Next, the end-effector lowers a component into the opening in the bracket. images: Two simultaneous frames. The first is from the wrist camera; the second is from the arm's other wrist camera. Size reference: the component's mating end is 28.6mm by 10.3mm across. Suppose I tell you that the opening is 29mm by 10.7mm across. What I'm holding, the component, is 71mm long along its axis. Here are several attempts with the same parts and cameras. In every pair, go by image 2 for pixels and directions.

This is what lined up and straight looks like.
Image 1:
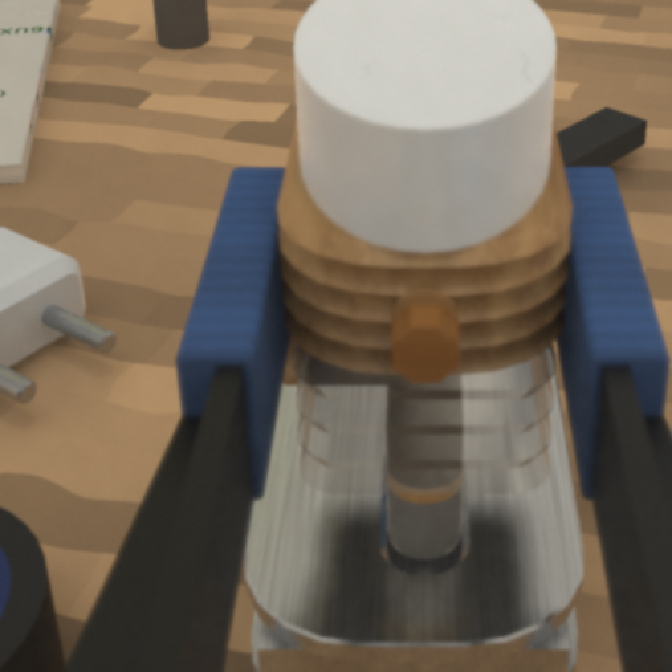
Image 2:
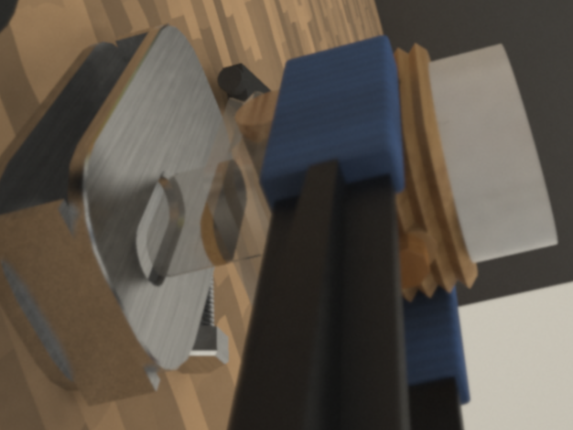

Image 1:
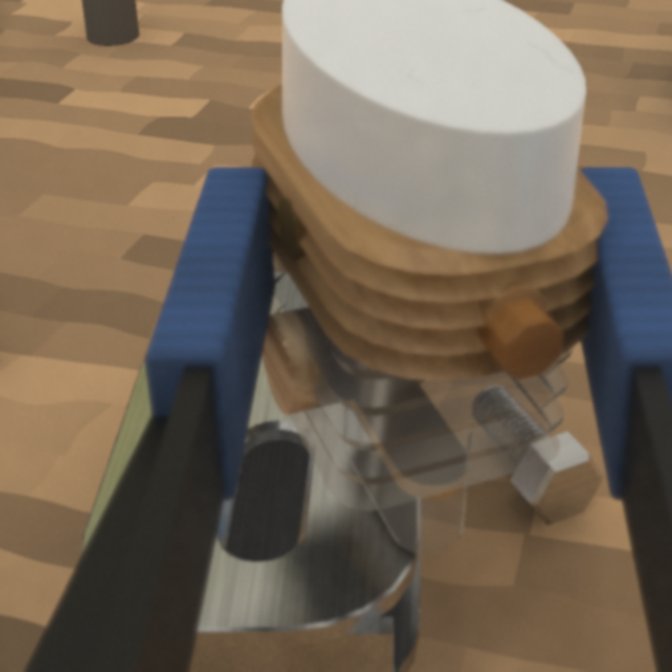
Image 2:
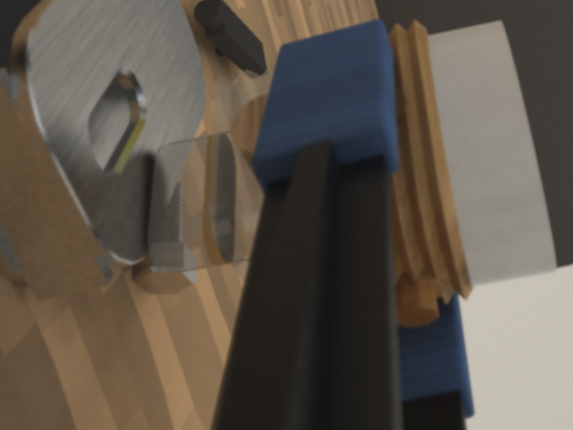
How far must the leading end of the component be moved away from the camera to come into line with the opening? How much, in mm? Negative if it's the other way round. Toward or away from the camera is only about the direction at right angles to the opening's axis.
-7
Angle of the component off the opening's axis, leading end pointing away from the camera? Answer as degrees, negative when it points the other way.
-0.3
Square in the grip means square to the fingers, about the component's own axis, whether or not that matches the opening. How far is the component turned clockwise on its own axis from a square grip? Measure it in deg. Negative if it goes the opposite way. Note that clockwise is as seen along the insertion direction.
-24.0
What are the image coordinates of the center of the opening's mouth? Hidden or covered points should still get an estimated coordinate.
(119, 118)
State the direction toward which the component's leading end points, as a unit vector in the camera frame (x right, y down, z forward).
[-0.97, 0.19, 0.12]

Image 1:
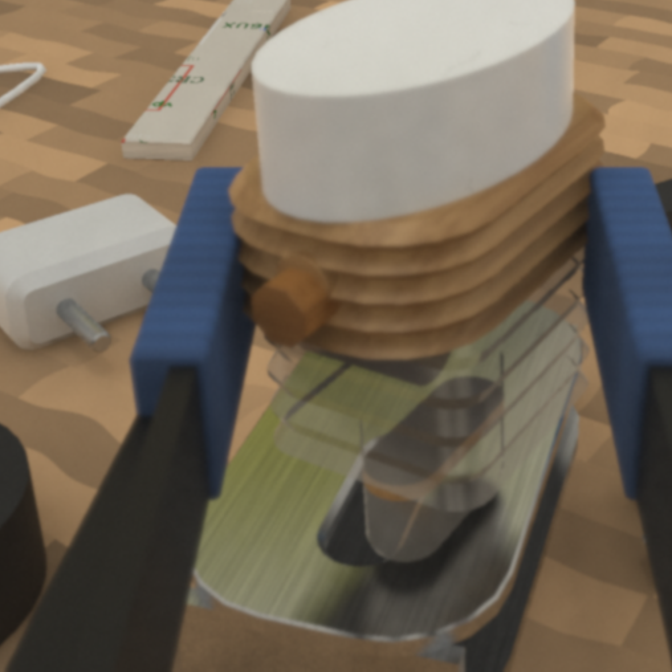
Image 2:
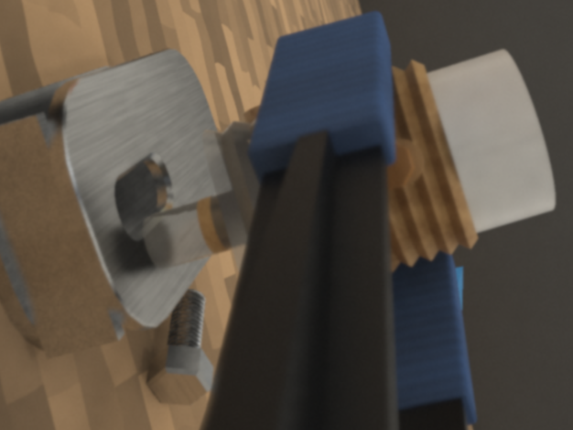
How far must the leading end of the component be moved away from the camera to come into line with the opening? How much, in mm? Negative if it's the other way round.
1
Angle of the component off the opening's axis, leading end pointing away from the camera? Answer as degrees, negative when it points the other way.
-1.6
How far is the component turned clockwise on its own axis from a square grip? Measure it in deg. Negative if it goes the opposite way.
31.6
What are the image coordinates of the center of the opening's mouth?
(146, 194)
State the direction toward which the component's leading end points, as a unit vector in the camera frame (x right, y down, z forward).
[-0.95, 0.30, 0.08]

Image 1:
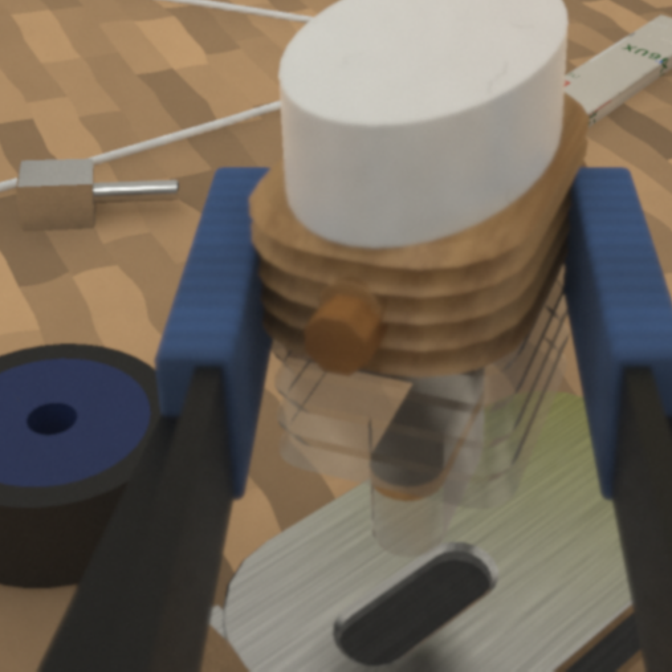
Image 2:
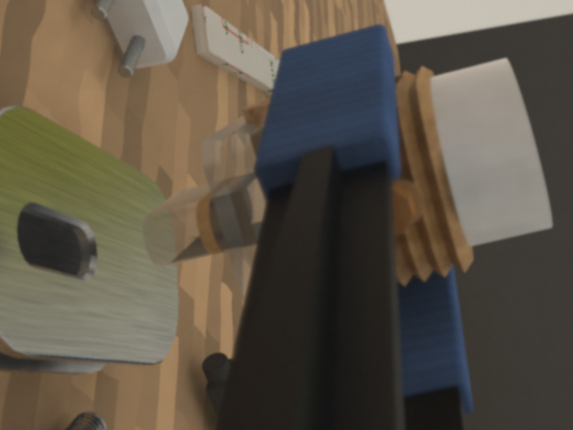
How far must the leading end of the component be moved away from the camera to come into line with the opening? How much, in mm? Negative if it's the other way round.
0
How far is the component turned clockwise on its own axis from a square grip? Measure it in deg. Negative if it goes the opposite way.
19.1
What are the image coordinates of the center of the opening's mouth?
(60, 243)
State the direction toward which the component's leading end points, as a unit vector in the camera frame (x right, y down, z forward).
[-0.96, 0.24, 0.13]

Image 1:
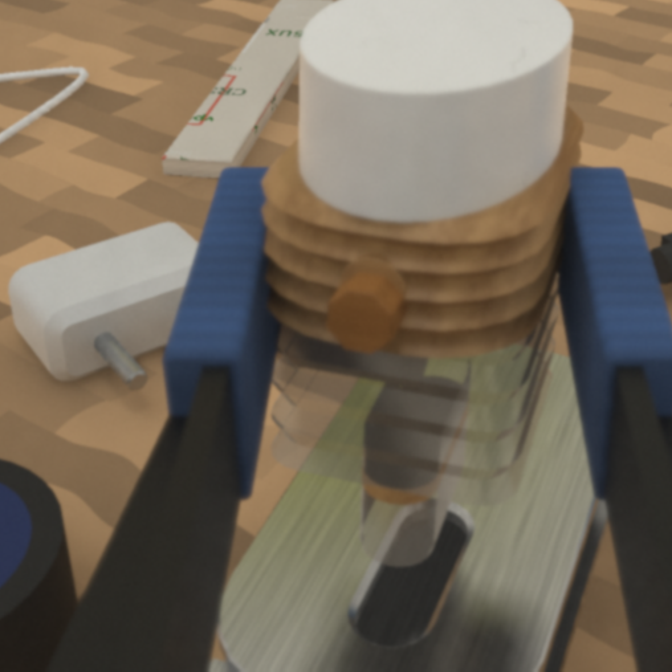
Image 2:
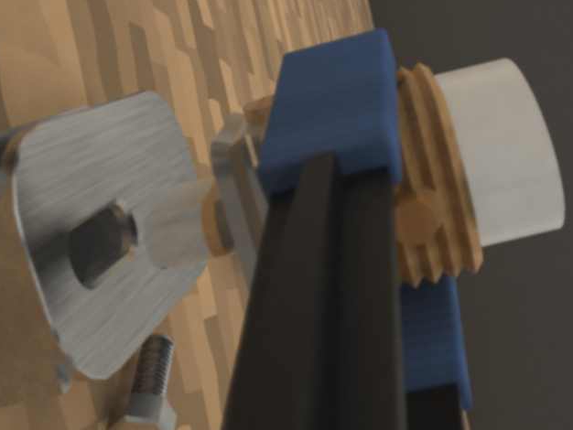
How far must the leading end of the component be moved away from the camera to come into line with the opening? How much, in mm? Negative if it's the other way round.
0
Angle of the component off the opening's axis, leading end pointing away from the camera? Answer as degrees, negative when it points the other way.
-5.5
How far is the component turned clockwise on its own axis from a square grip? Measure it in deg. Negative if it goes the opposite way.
14.3
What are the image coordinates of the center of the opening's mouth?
(106, 241)
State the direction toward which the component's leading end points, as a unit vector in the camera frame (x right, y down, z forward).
[-0.97, 0.23, 0.03]

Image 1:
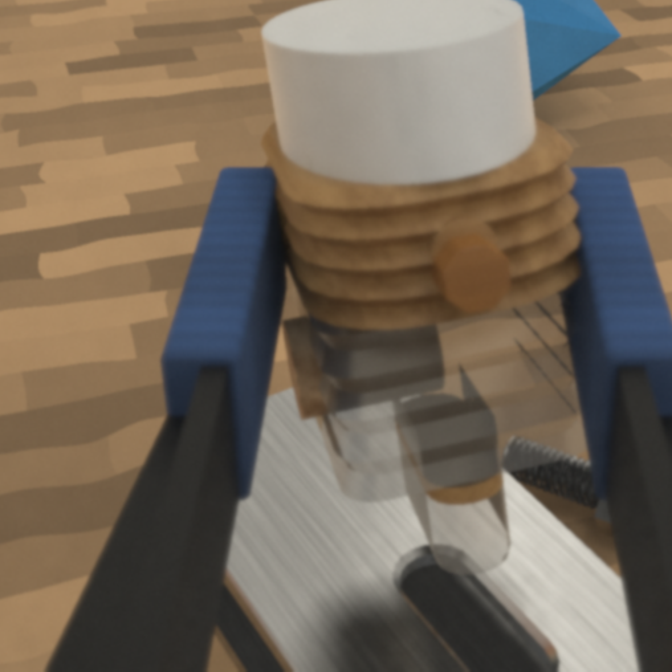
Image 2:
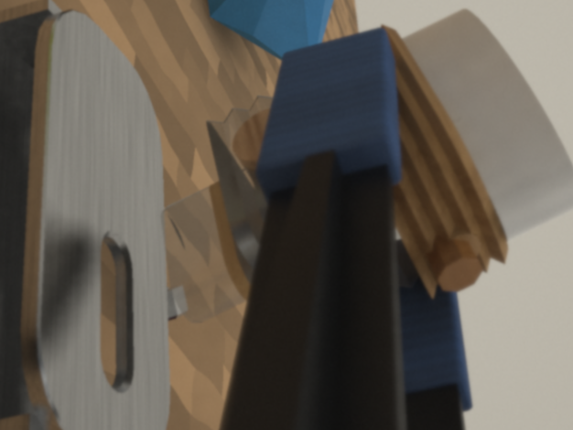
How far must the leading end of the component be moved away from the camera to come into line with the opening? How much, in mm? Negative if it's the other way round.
-4
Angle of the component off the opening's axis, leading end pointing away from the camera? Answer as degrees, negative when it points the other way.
-5.7
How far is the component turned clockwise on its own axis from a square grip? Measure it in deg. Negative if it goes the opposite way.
-13.0
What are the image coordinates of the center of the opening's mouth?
(117, 308)
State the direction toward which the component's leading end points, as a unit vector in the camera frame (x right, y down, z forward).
[-0.90, 0.44, 0.01]
